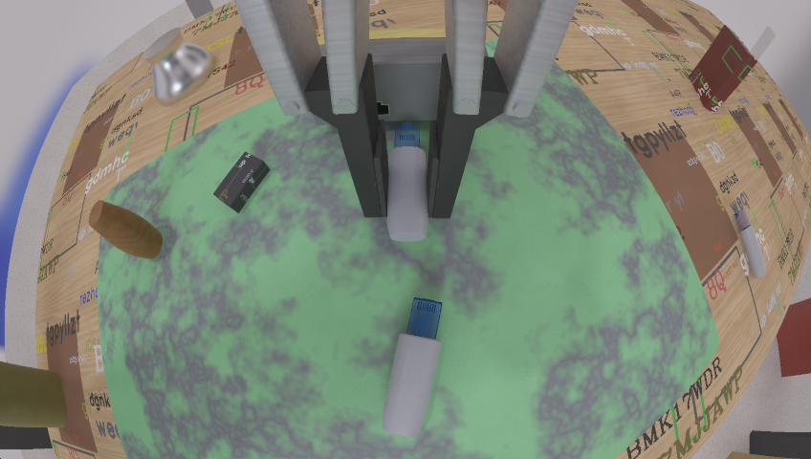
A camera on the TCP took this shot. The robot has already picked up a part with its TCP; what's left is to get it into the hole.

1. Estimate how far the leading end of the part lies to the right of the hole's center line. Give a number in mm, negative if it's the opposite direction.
+15.5
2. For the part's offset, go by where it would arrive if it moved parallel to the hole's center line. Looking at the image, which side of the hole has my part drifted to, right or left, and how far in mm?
Right, 15.5 mm
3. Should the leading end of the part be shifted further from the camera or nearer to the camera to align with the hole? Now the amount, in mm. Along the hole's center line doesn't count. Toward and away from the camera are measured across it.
Nearer, 1.8 mm
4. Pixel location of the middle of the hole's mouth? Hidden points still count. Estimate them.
x=376, y=110
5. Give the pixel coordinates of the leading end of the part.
x=407, y=129
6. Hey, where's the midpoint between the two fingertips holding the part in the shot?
x=407, y=198
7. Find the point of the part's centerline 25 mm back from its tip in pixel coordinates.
x=407, y=172
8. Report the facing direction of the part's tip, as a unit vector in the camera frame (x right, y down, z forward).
[-0.01, -0.92, 0.38]
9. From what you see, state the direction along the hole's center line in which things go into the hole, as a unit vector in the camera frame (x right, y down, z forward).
[-0.01, -0.92, 0.38]
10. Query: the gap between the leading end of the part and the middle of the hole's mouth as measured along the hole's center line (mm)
11.2 mm
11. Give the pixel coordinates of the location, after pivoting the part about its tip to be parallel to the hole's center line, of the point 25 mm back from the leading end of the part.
x=407, y=172
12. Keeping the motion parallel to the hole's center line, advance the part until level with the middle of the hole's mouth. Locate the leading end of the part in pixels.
x=407, y=113
